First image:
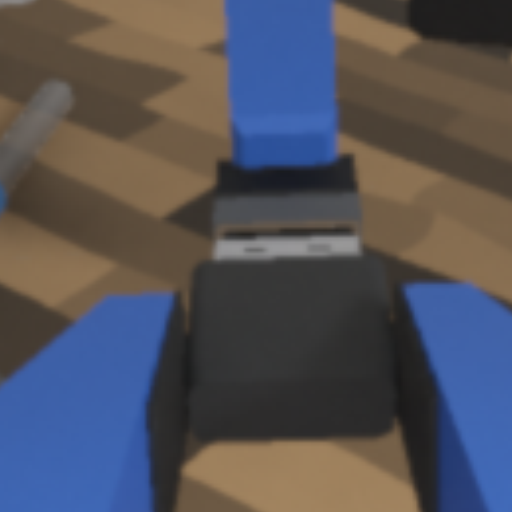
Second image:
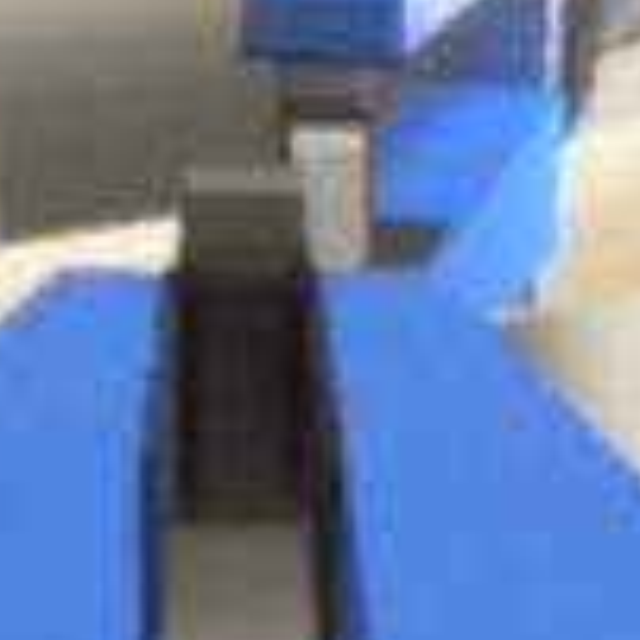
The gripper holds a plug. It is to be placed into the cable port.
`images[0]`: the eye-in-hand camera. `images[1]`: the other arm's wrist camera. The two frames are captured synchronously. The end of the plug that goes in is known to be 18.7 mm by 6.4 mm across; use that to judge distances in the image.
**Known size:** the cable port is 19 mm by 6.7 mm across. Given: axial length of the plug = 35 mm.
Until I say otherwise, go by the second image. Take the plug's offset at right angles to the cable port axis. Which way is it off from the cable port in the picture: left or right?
Right
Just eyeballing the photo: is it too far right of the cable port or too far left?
It's too far right.
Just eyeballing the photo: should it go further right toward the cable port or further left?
It should go further left.
